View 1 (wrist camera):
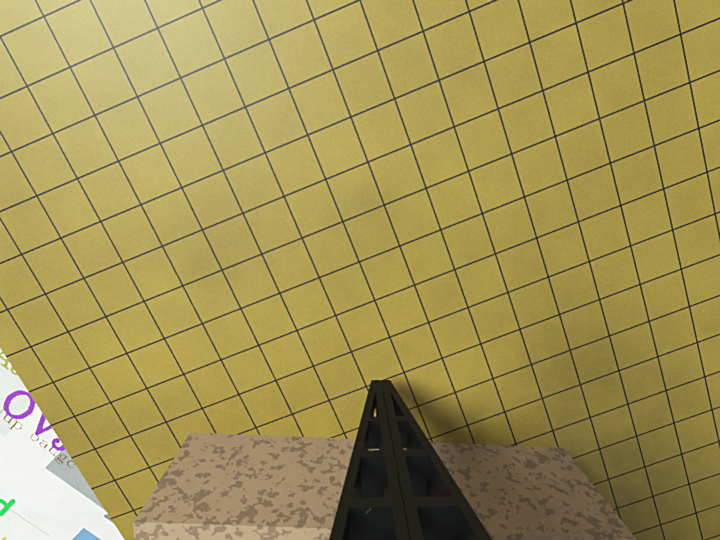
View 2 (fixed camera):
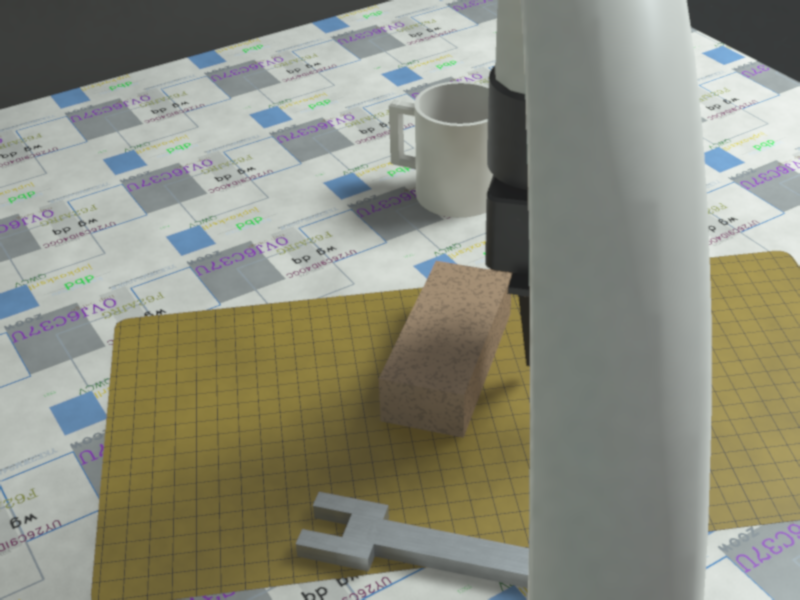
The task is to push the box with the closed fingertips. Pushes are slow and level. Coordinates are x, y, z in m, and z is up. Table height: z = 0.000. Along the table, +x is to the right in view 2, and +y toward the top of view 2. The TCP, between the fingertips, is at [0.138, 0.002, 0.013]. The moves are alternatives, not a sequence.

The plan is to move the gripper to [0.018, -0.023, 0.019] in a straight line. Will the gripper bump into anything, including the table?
Yes.

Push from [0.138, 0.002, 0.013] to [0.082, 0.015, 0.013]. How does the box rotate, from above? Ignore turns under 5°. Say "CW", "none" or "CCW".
none

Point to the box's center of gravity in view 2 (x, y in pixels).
[449, 344]

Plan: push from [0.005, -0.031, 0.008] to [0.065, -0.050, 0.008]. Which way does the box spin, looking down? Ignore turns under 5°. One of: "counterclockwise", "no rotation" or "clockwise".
counterclockwise

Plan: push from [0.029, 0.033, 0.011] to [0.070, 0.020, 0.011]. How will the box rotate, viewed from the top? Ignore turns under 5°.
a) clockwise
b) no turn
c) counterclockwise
b

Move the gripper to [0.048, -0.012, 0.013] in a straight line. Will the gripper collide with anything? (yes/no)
yes

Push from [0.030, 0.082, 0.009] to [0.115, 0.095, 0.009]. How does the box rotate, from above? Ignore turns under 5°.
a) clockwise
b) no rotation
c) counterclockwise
a

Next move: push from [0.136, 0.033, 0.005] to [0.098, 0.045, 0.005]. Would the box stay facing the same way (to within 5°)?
No.

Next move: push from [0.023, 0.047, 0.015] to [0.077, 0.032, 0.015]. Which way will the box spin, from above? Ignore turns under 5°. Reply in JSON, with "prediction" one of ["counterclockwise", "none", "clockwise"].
{"prediction": "clockwise"}

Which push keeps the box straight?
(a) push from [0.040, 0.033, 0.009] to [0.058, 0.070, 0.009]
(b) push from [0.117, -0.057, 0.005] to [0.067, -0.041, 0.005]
(a)

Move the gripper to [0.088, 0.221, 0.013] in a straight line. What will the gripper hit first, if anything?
The box

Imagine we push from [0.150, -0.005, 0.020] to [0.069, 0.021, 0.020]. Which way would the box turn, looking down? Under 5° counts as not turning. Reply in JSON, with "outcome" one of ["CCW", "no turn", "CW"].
{"outcome": "no turn"}

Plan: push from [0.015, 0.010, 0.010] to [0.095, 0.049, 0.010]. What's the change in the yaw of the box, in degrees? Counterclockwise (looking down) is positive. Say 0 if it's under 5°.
-23

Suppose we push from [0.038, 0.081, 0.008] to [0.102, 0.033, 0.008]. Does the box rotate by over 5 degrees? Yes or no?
Yes
